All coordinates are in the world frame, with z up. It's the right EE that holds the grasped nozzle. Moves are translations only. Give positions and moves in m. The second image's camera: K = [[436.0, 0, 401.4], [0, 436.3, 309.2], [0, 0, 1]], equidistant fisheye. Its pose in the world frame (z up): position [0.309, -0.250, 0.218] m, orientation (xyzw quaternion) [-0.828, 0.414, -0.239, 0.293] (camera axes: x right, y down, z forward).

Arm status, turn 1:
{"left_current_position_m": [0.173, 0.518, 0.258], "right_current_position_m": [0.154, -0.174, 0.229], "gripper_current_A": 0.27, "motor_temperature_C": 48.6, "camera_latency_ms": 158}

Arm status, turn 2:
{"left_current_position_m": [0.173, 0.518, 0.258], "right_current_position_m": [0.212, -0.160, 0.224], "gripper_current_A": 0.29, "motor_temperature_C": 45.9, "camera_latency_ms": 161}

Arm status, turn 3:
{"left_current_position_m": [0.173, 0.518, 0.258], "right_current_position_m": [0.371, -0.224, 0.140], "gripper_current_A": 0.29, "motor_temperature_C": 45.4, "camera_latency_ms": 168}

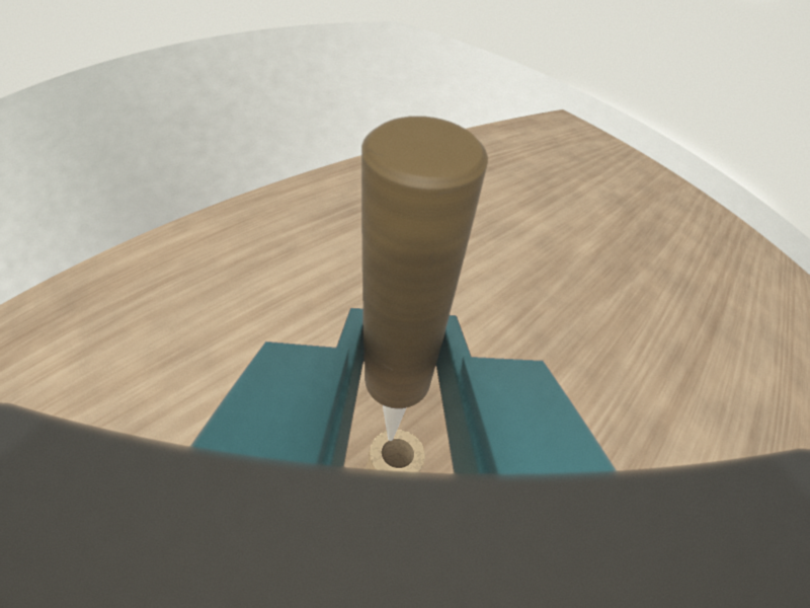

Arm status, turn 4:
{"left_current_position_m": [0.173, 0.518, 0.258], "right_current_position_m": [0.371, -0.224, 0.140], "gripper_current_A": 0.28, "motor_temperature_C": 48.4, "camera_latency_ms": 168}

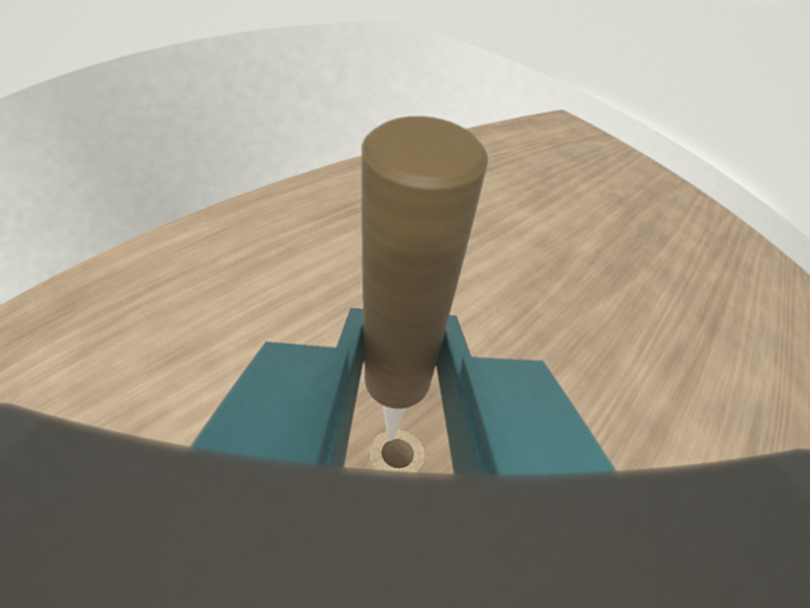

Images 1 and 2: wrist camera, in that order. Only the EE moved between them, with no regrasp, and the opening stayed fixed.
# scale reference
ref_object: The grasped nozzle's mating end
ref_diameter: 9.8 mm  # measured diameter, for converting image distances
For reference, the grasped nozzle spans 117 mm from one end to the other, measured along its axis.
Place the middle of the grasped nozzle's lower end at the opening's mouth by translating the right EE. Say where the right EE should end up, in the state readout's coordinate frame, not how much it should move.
[0.369, -0.229, 0.138]
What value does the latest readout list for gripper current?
0.28 A
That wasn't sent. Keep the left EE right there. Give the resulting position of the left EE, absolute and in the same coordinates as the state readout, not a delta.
[0.173, 0.518, 0.258]
